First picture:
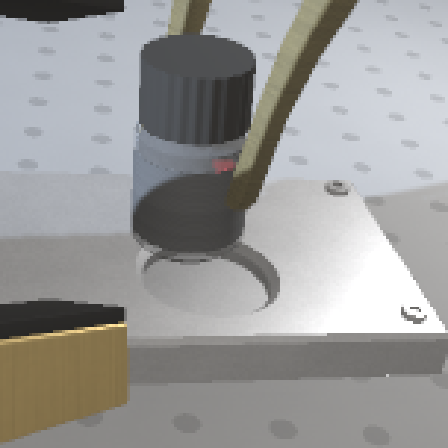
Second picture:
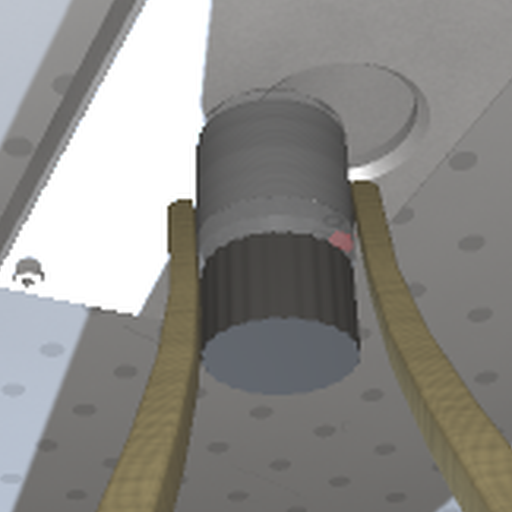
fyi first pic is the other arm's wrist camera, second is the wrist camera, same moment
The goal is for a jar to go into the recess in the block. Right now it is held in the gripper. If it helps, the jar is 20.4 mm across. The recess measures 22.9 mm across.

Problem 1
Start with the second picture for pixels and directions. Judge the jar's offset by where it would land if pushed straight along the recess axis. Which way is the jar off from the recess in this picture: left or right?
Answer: left

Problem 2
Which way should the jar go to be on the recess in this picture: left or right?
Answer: right

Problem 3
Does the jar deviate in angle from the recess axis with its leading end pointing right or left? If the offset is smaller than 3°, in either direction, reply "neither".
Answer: right

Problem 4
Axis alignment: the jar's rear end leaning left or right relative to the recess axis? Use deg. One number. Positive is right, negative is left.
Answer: -3.8

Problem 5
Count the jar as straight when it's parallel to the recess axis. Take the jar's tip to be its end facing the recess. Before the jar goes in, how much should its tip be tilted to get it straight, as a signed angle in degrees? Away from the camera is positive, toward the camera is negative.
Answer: +3.2°

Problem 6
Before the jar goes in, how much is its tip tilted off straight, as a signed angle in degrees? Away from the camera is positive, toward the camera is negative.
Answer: -3.2°

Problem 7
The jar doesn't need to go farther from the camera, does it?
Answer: Yes, it does.

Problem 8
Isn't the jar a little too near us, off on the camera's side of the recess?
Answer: Yes
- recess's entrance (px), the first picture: (208, 272)
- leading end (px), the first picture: (186, 238)
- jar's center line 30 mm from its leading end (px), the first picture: (196, 88)
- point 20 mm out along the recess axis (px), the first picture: (226, 174)
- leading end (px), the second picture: (270, 126)
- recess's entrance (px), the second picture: (337, 127)
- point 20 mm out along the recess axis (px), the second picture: (357, 241)
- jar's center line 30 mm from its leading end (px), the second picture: (278, 314)
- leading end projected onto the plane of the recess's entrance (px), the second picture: (269, 121)
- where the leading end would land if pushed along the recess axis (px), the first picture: (185, 242)

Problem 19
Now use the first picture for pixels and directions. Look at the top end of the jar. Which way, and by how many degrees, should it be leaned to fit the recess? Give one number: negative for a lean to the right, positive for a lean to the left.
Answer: -5.0°

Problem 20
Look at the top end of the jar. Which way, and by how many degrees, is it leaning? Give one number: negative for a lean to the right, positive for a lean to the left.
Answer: +5.0°
